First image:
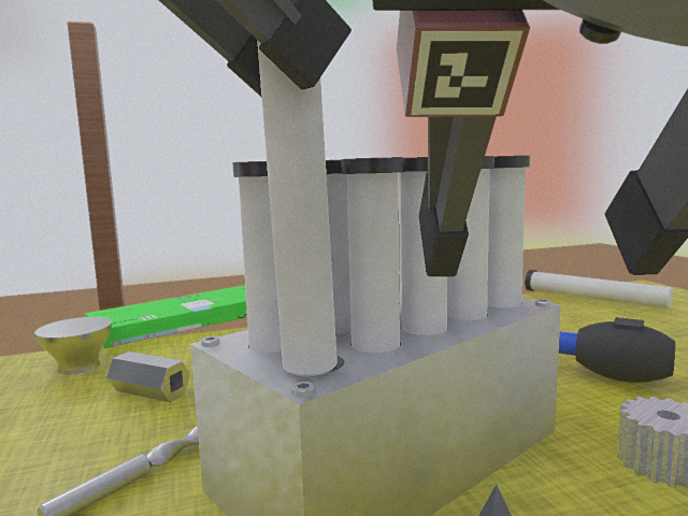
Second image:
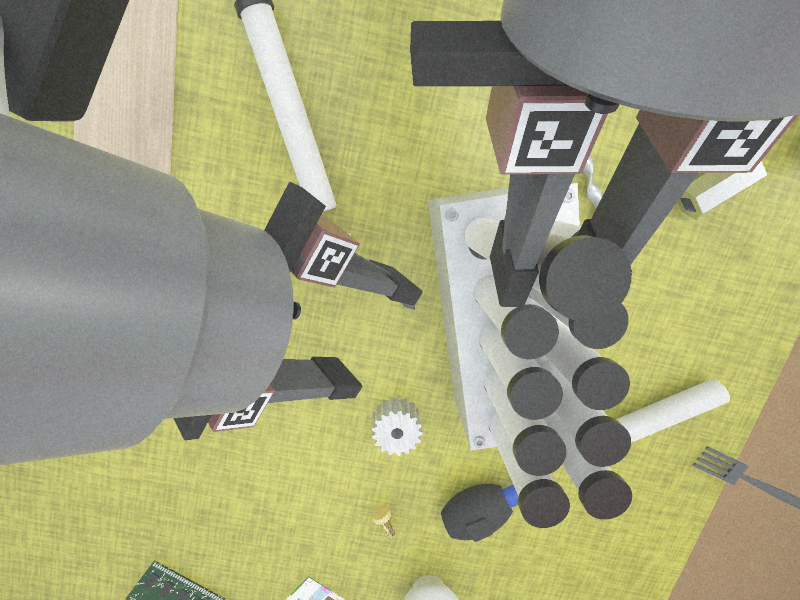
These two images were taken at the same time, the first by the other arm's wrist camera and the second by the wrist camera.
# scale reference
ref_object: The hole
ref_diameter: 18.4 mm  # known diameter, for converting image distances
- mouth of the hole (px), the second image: [485, 242]
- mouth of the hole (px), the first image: [317, 363]
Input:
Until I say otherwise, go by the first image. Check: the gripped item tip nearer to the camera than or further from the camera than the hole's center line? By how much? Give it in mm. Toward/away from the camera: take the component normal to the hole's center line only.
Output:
3.8 mm nearer
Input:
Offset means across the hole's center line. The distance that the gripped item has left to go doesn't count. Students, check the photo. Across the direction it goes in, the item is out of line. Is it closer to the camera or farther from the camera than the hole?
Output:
Closer
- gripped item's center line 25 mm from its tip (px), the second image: [493, 239]
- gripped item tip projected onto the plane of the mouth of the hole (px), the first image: [310, 367]
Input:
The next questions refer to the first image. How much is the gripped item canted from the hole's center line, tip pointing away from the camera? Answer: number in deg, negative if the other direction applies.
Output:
1
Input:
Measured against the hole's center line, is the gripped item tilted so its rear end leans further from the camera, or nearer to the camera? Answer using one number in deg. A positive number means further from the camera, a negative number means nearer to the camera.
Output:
-1
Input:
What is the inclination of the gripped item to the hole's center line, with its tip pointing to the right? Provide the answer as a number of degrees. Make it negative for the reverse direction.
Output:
1
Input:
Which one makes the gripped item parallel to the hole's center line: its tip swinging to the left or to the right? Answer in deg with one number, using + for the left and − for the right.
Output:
1
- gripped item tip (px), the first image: [310, 366]
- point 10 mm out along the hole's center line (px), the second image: [489, 244]
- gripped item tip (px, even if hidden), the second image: [481, 234]
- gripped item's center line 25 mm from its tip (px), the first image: [305, 292]
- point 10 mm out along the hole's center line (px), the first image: [316, 334]
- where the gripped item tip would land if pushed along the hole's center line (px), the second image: [481, 234]
